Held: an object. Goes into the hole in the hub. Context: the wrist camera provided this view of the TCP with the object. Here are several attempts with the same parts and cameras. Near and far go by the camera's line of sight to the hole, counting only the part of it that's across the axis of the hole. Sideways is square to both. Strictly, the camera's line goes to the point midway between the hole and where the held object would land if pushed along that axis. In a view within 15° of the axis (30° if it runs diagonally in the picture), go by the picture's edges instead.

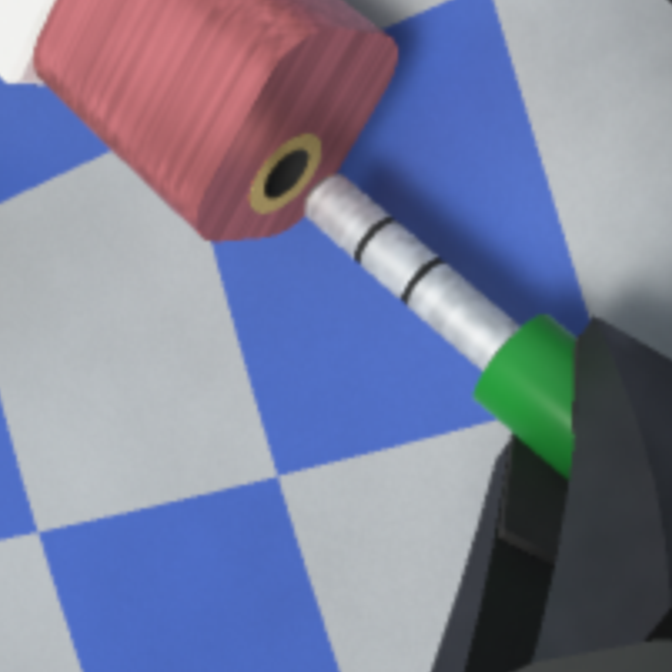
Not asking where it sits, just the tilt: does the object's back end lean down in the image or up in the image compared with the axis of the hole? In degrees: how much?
0°
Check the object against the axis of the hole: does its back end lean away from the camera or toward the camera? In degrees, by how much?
Away, 1°
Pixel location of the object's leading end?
(319, 191)
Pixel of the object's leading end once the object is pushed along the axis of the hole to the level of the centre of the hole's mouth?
(297, 172)
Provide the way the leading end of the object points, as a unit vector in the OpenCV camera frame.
[-0.75, -0.58, 0.30]

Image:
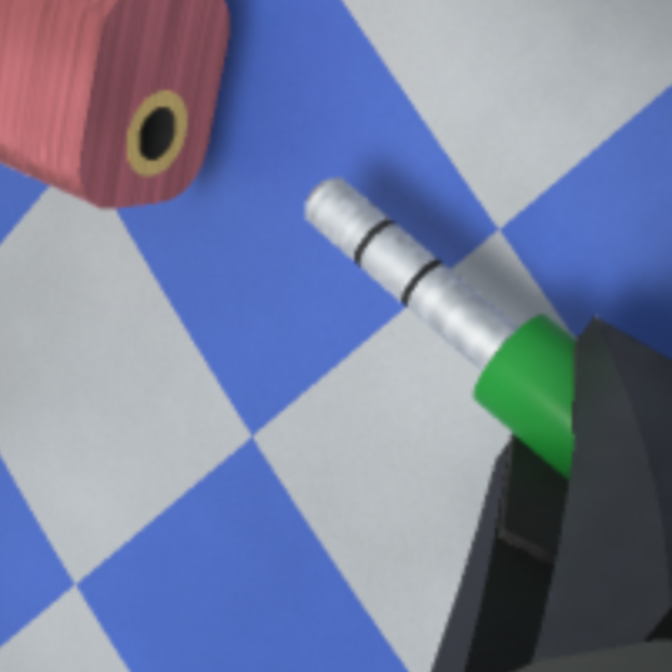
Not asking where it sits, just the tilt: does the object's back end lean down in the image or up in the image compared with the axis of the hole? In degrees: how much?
Down, 18°
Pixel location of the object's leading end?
(319, 195)
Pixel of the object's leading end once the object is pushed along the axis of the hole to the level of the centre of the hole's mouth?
(157, 133)
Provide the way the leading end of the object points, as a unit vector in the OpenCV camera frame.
[-0.76, -0.57, 0.32]

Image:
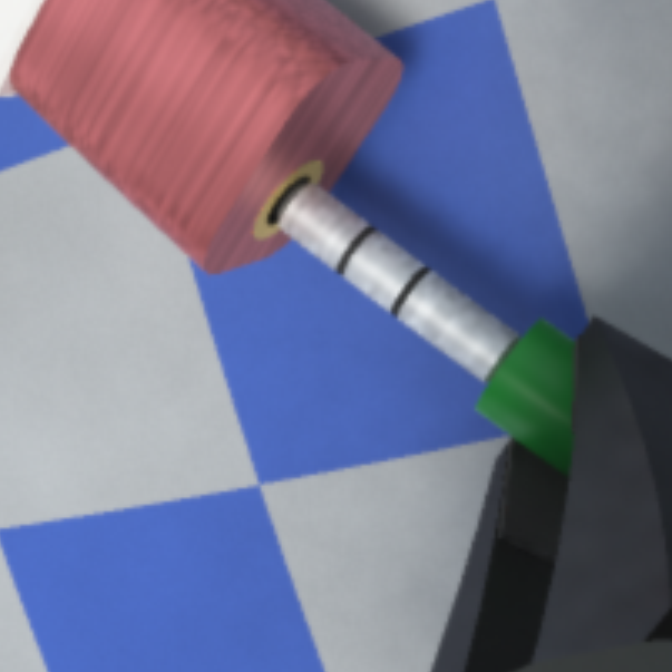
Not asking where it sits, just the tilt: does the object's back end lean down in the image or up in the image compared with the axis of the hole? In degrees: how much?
Up, 3°
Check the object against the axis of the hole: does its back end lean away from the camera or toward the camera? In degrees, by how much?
Away, 1°
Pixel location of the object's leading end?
(291, 201)
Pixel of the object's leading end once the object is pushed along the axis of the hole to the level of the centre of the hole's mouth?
(289, 199)
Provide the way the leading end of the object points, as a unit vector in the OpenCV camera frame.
[-0.81, -0.57, 0.14]

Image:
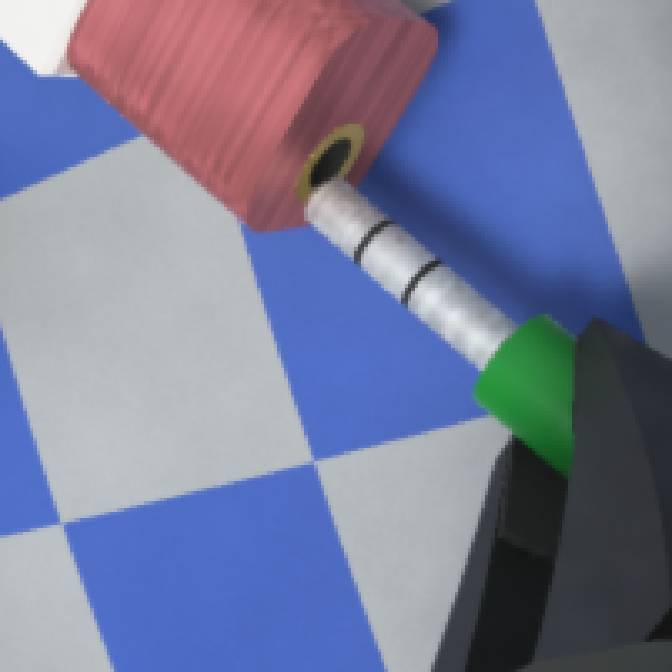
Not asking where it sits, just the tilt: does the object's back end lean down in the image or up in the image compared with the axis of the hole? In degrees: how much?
Down, 1°
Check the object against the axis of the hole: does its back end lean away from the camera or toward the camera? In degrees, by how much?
Toward, 3°
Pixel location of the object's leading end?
(319, 195)
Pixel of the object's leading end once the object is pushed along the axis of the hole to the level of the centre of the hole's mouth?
(313, 189)
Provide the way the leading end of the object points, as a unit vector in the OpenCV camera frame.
[-0.76, -0.57, 0.32]

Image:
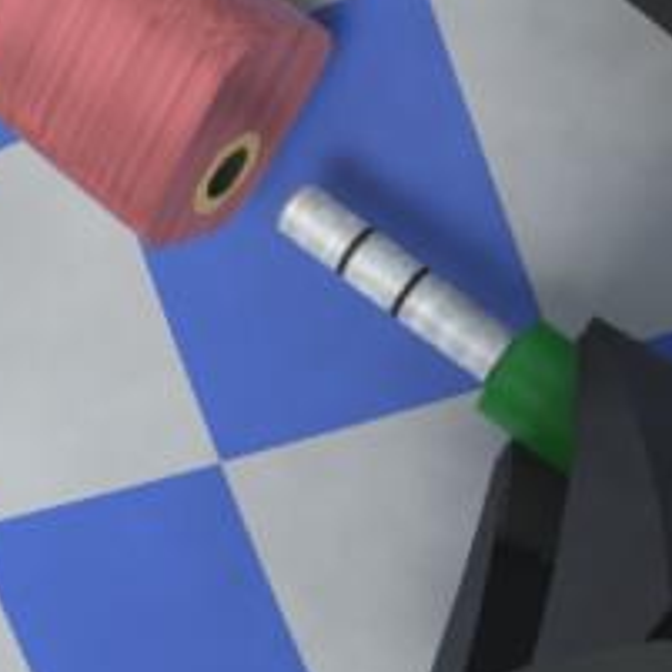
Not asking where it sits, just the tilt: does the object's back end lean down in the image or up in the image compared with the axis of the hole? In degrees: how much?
0°
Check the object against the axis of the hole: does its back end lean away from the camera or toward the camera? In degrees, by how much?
0°
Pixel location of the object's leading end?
(291, 202)
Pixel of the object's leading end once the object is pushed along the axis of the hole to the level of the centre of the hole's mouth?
(234, 159)
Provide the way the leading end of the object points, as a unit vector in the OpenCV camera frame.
[-0.81, -0.56, 0.15]

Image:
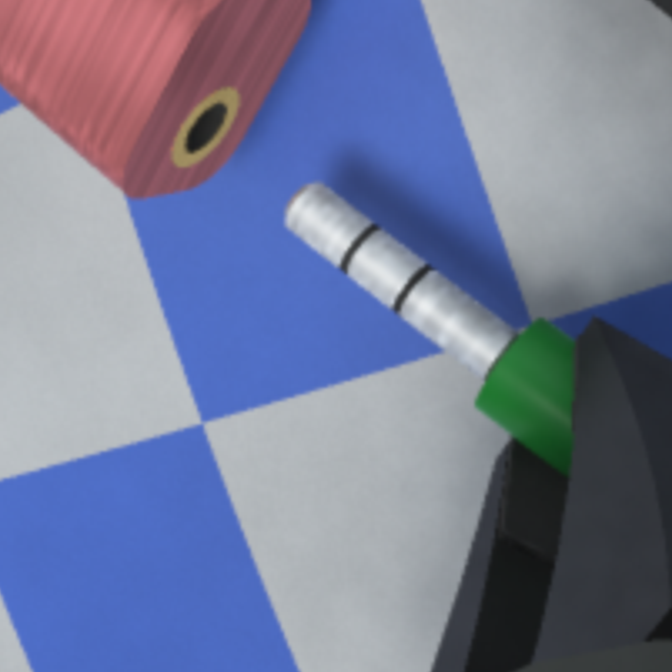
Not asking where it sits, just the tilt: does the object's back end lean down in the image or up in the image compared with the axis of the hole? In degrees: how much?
0°
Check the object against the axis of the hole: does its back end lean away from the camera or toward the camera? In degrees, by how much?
0°
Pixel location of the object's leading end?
(298, 200)
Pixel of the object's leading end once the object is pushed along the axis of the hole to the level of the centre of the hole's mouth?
(205, 126)
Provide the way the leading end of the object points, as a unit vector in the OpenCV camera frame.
[-0.80, -0.57, 0.19]

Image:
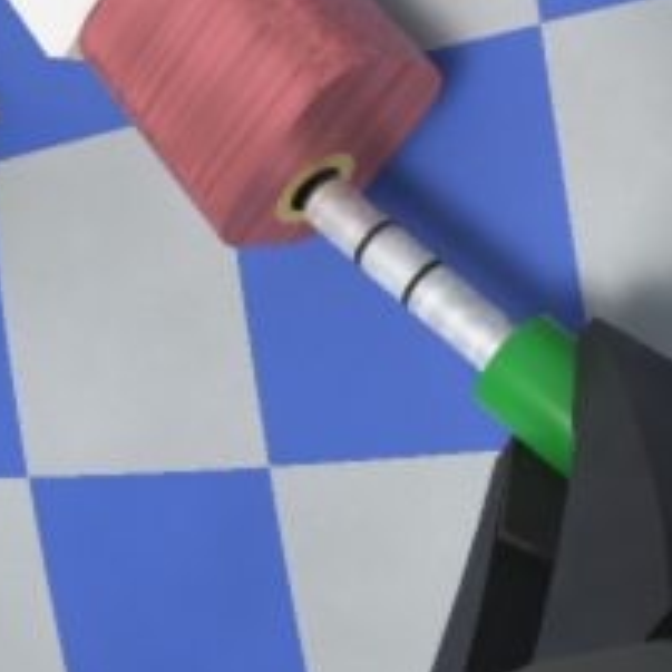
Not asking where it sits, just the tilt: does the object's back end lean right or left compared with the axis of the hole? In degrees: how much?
Right, 8°
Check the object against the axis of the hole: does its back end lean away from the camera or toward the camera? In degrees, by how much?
Toward, 2°
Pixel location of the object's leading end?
(319, 195)
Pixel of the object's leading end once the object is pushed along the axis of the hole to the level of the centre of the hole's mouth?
(314, 188)
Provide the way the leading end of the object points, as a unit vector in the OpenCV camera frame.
[-0.76, -0.57, 0.32]

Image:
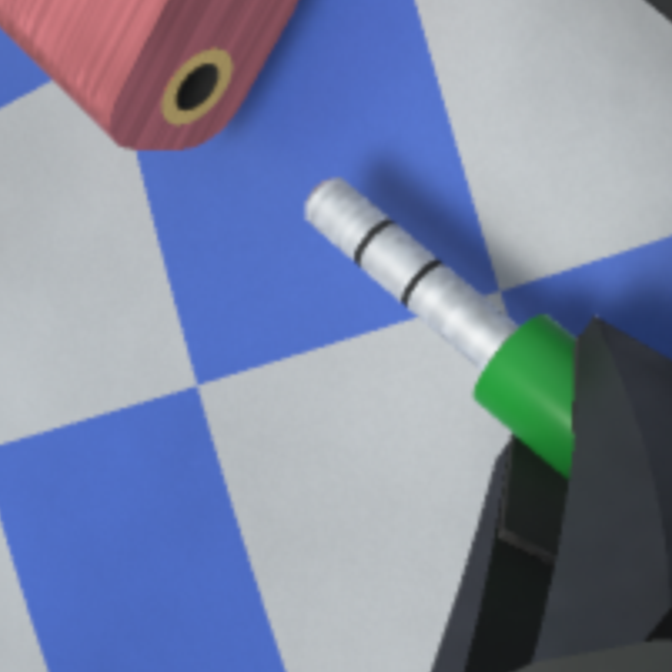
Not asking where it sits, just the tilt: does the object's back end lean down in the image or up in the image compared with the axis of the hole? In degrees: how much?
0°
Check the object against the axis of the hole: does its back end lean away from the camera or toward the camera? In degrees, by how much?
0°
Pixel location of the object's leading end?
(319, 195)
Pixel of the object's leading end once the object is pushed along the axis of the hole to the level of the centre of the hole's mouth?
(197, 87)
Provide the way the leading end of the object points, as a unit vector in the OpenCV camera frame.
[-0.76, -0.57, 0.32]
